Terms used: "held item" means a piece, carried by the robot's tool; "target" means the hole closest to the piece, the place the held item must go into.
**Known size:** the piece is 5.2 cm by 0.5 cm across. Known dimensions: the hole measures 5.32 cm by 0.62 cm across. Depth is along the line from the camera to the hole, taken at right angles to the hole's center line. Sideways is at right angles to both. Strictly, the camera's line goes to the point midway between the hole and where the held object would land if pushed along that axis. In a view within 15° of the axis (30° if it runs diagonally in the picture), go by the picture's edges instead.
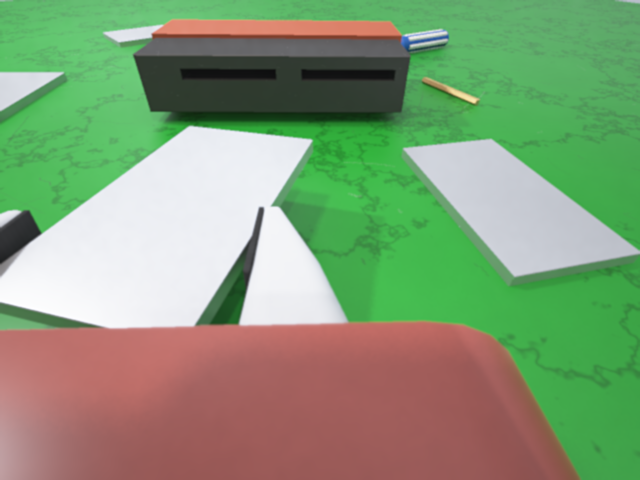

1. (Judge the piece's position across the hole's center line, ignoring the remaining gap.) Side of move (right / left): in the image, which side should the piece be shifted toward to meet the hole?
Left

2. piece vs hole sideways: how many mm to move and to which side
19.4 mm, left

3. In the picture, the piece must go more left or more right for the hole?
More left

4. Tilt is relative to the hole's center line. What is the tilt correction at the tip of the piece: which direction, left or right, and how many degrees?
Left, 14.1°
